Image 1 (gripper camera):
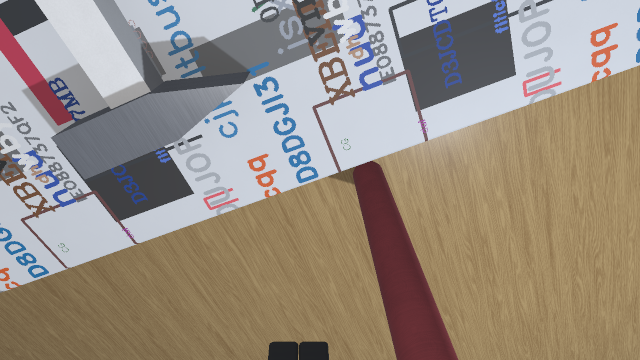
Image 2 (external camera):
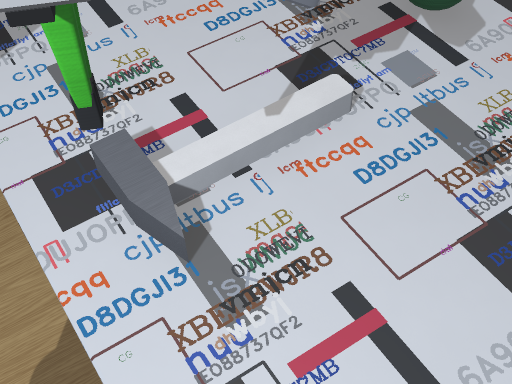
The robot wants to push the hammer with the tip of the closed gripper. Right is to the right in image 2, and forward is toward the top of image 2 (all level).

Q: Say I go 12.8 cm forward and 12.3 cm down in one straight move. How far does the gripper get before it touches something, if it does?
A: All the way
